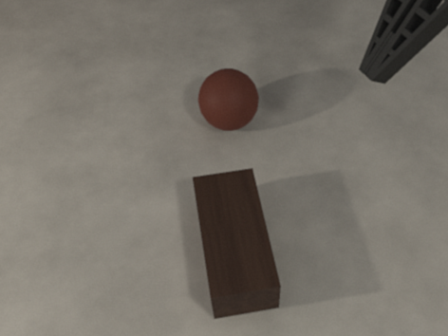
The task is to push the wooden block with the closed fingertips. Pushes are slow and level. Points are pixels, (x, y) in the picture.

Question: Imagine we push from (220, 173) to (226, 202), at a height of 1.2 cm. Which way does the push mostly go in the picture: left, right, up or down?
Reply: down

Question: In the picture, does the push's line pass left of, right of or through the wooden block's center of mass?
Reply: Through it

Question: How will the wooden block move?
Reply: It slides along with almost no turn.
